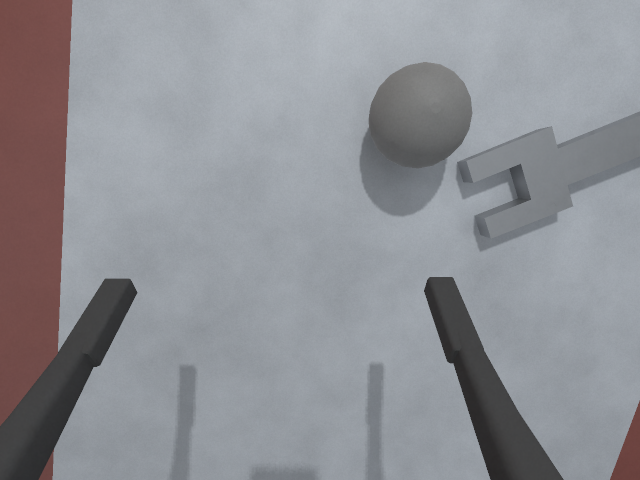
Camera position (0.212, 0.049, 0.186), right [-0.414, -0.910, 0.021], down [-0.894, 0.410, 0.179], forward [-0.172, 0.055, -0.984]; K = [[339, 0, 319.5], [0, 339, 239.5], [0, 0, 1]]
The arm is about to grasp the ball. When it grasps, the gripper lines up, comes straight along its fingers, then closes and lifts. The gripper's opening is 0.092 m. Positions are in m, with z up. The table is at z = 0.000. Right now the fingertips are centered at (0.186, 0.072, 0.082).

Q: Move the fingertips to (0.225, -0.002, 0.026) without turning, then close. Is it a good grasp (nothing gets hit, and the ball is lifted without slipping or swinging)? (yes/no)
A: yes

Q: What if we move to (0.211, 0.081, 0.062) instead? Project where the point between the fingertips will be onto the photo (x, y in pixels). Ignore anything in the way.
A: (233, 218)

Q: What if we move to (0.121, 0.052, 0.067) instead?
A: (402, 396)

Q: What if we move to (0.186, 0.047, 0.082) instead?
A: (353, 252)
